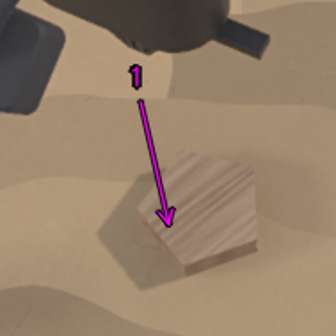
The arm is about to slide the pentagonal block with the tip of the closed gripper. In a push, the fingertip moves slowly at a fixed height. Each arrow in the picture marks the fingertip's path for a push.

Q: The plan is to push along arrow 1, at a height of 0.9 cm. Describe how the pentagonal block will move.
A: It slides, and turns counterclockwise by about 25° (seen from above).
